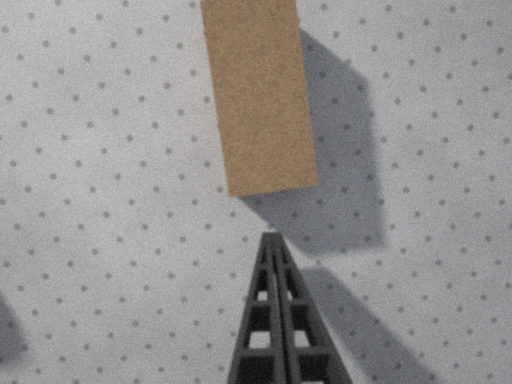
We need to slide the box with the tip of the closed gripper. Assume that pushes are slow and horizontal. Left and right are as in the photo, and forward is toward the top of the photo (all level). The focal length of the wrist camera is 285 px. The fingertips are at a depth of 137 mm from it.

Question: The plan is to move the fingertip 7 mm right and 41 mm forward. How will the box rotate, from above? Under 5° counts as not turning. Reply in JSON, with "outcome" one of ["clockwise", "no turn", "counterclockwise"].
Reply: {"outcome": "counterclockwise"}

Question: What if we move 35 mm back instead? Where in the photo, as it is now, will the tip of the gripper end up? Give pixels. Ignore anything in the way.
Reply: [270, 312]

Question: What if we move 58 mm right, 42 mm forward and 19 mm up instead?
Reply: [418, 149]

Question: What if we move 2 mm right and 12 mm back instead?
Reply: [275, 265]
